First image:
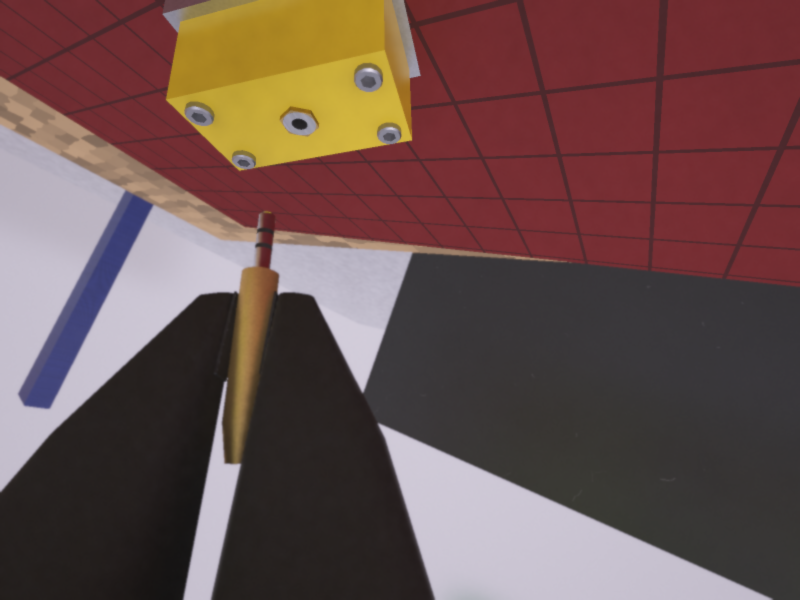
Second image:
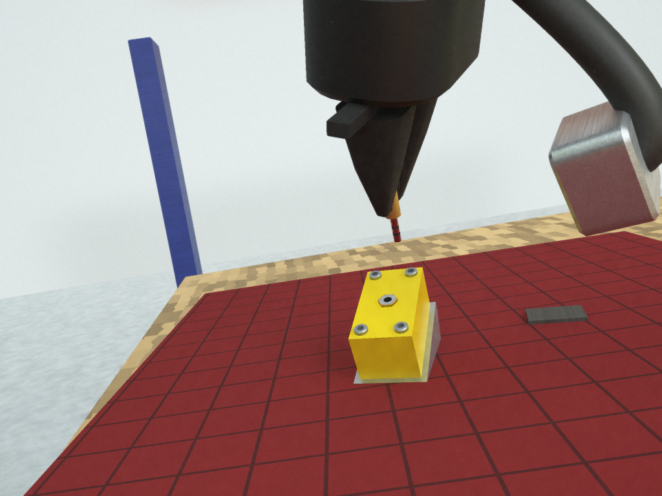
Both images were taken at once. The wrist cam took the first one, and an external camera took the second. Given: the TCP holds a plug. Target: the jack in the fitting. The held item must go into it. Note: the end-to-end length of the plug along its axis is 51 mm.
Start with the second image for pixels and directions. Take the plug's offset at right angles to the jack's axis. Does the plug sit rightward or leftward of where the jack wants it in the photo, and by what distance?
Rightward, 11.4 mm
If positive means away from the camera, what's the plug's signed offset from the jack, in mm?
-3.1 mm
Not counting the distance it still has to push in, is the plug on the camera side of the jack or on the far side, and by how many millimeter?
On the camera side, 3.1 mm.
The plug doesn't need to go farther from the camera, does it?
Yes, it does.
